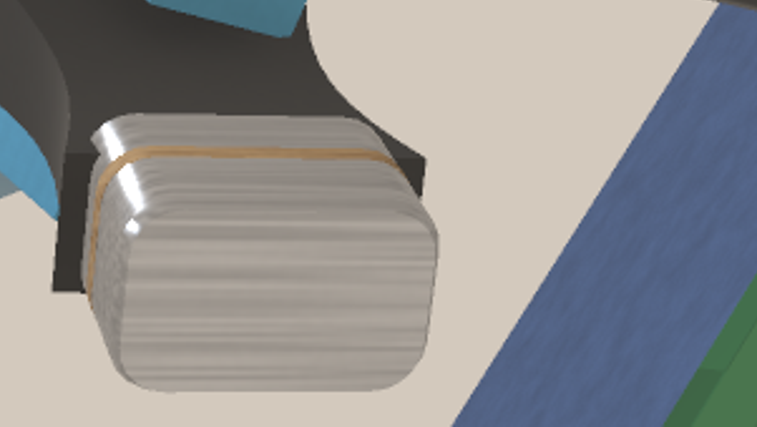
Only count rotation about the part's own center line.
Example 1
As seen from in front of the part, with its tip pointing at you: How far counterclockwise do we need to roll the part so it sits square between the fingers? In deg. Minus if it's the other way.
-18

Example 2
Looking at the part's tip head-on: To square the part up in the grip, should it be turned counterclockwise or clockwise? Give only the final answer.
Clockwise

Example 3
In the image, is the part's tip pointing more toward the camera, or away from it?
Toward

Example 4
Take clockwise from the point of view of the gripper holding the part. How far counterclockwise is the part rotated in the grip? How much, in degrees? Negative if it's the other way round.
-18

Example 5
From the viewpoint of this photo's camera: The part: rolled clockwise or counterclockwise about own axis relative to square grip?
Counterclockwise
